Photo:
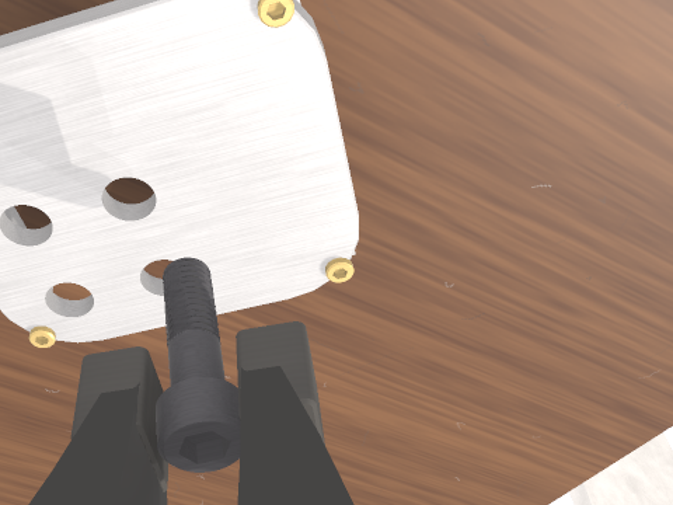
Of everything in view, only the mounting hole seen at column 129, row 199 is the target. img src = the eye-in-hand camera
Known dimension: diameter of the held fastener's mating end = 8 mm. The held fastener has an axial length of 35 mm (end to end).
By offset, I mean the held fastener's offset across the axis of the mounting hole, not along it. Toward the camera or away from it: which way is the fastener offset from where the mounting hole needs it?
Away
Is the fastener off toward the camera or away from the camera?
away from the camera
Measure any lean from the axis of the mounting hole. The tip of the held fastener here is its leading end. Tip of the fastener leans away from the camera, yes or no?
Yes
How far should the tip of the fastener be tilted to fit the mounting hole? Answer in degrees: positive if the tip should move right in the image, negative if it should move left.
+4°
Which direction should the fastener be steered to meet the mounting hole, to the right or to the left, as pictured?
It should be steered to the left.
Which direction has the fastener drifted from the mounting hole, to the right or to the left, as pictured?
It has drifted to the right.
